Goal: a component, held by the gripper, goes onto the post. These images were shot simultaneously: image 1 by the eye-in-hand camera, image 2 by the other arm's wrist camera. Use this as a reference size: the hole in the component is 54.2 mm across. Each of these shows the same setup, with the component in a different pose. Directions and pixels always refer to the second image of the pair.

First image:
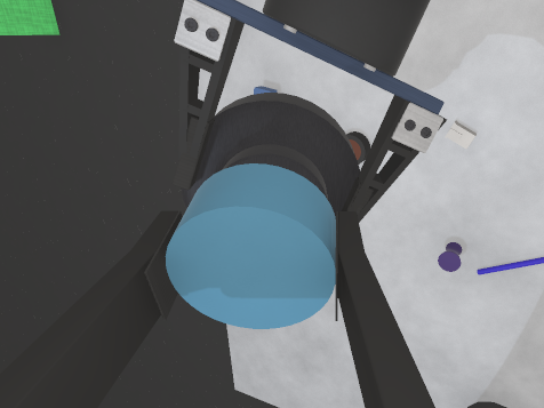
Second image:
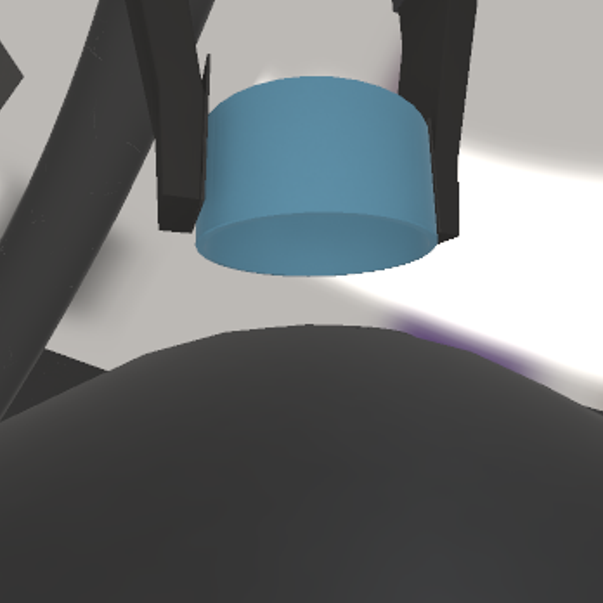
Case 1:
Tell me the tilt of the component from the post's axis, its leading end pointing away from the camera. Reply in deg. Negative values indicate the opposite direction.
-11.5
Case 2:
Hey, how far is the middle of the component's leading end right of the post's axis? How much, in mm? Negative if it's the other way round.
1
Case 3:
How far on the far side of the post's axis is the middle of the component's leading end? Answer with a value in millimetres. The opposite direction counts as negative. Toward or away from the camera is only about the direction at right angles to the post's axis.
-3
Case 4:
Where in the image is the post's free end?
(314, 337)
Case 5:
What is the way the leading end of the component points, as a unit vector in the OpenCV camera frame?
[0.03, 0.98, -0.20]

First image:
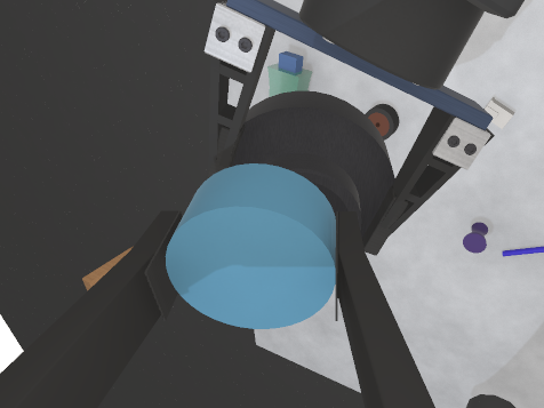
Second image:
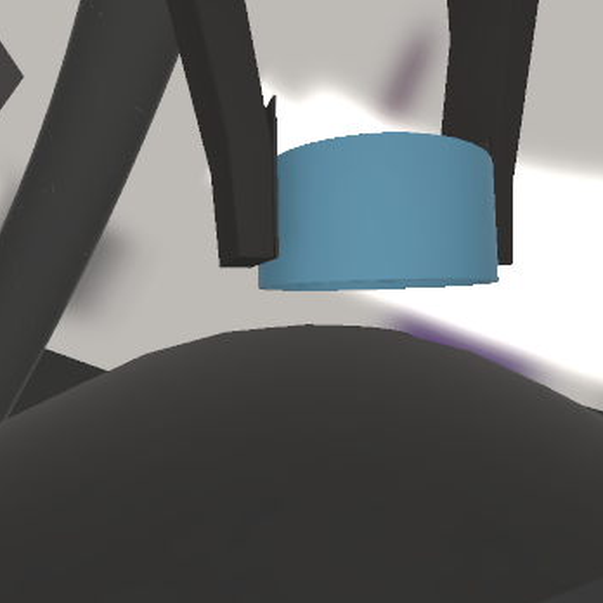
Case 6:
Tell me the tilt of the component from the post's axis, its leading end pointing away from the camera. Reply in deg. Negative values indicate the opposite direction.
-3.7
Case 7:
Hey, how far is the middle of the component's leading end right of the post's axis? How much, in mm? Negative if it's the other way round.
15
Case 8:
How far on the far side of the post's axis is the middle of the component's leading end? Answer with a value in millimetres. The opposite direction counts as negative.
-1
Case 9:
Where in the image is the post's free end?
(314, 337)
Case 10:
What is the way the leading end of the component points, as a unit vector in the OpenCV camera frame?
[0.02, 1.00, -0.07]

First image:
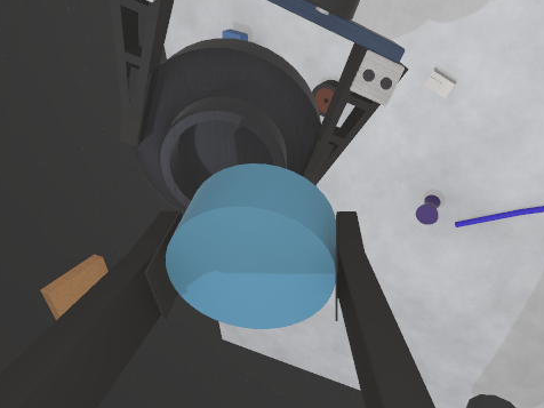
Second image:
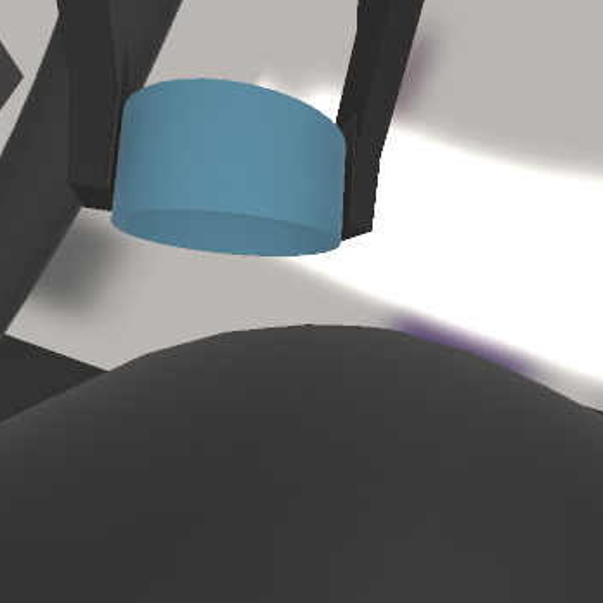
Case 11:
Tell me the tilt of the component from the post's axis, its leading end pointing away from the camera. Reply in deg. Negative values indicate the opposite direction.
-5.3
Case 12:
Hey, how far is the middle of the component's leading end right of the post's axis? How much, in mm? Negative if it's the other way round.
-21
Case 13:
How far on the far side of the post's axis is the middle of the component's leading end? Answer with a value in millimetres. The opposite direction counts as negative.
8
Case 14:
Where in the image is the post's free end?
(314, 337)
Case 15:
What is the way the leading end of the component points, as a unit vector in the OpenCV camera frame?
[-0.05, 0.99, -0.10]

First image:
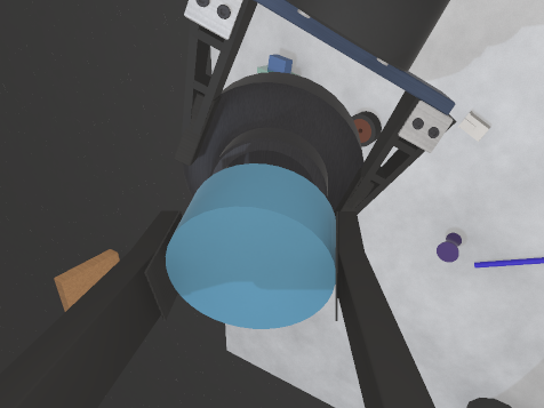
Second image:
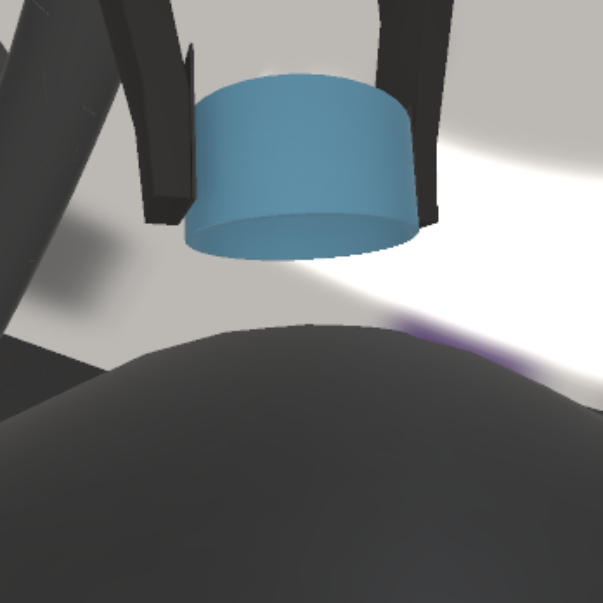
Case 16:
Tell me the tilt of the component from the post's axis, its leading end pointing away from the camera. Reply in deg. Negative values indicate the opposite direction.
-6.1
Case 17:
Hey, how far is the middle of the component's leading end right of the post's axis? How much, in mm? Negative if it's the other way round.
-2
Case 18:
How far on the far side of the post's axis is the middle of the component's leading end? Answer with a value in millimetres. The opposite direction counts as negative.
1
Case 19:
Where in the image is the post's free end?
(314, 337)
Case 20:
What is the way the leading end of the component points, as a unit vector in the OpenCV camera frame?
[0.06, 0.99, -0.11]

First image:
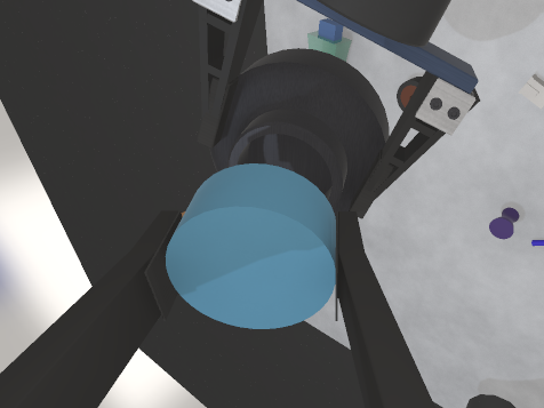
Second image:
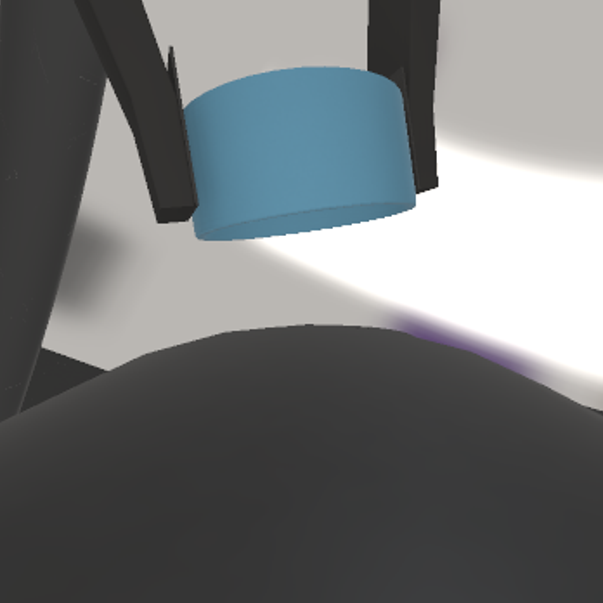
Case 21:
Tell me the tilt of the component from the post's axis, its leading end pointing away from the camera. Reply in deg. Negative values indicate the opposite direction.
2.5
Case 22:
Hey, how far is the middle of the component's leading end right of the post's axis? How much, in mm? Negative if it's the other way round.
-2
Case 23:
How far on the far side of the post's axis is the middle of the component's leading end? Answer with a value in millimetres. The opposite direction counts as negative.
5
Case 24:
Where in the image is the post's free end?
(314, 337)
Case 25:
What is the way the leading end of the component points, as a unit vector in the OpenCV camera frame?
[0.15, 0.99, 0.05]
